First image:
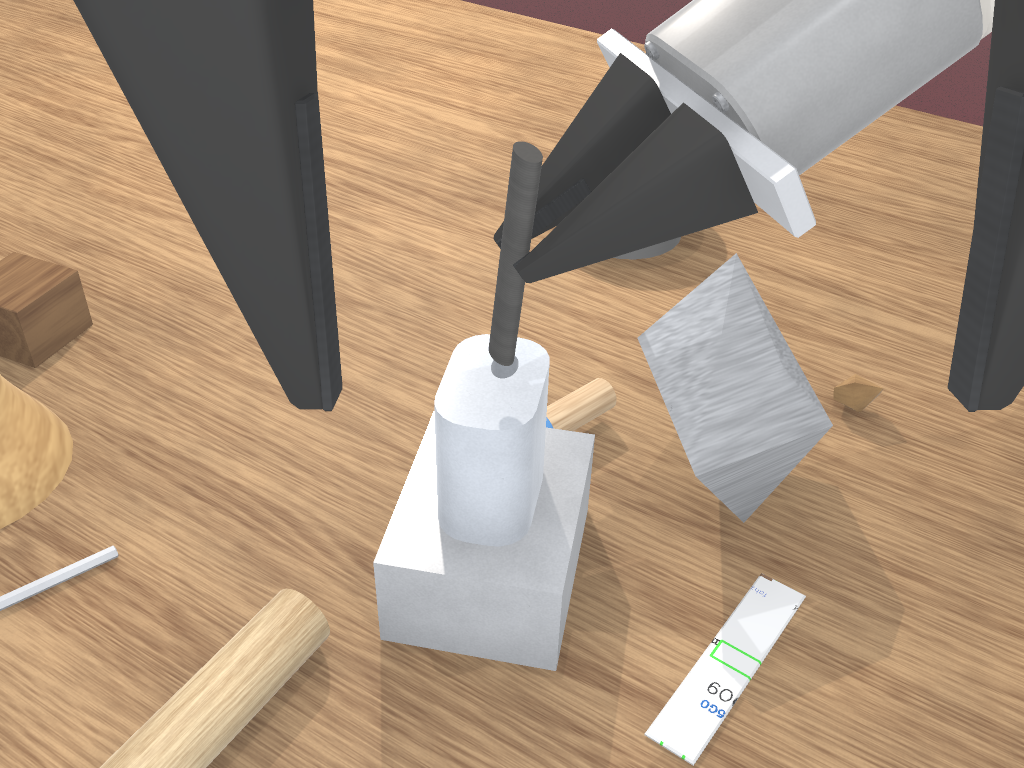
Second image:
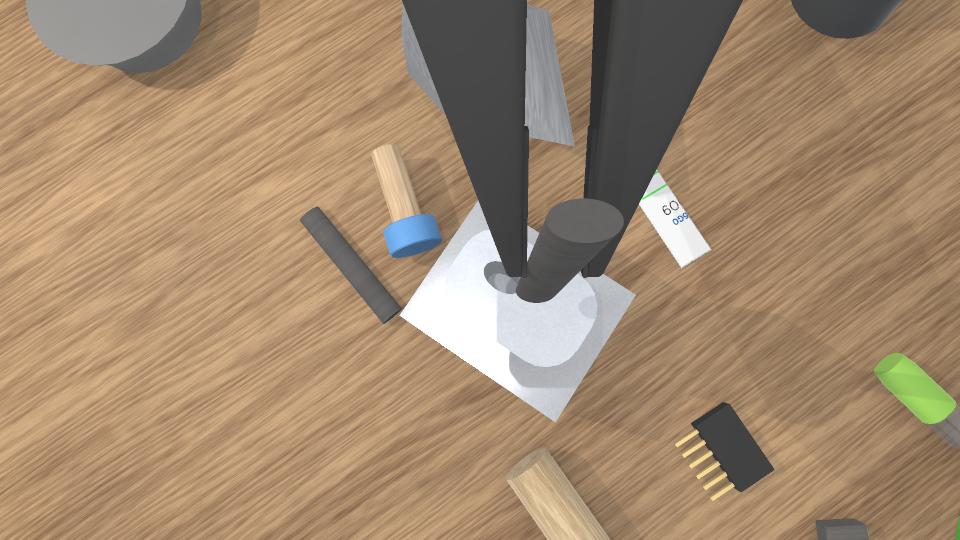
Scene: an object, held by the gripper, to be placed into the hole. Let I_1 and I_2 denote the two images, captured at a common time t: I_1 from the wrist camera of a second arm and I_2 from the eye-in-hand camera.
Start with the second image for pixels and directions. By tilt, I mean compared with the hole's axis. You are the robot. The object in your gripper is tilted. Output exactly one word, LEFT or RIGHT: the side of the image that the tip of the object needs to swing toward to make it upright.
RIGHT
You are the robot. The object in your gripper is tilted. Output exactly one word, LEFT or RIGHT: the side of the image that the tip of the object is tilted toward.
LEFT
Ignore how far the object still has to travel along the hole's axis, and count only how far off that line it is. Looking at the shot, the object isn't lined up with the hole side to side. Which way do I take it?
Left
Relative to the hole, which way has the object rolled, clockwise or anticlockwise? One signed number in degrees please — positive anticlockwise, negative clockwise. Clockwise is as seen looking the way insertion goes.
+33
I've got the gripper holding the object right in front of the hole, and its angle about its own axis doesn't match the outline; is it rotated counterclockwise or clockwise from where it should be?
It's rotated 33° counterclockwise from where it should be.
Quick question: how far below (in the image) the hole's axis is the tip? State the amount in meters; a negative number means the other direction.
+0.005
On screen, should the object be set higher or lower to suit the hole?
higher
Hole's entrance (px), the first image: (504, 365)
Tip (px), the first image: (501, 354)
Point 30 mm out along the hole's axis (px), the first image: (506, 279)
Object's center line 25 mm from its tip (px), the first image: (511, 279)
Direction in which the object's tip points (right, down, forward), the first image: [-0.11, 0.76, 0.64]
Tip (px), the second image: (536, 290)
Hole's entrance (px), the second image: (503, 277)
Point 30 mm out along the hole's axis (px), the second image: (501, 262)
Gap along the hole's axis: 0.012 m
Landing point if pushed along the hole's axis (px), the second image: (533, 294)
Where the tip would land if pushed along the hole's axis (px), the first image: (500, 386)
